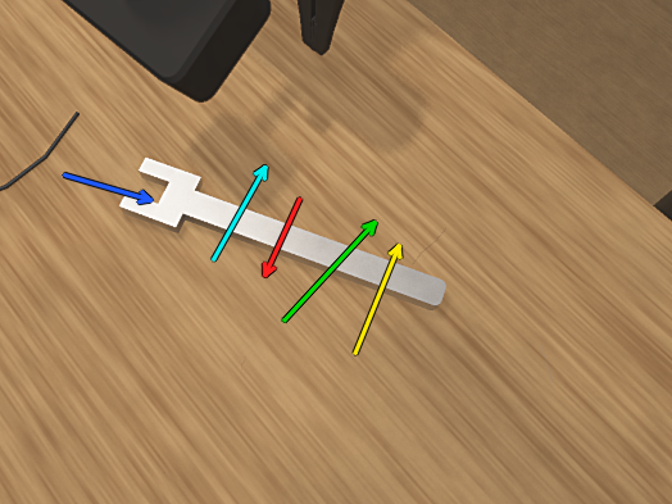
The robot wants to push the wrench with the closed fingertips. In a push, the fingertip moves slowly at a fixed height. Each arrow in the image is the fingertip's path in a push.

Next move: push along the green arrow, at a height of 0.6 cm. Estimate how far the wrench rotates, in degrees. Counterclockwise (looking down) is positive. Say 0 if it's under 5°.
22
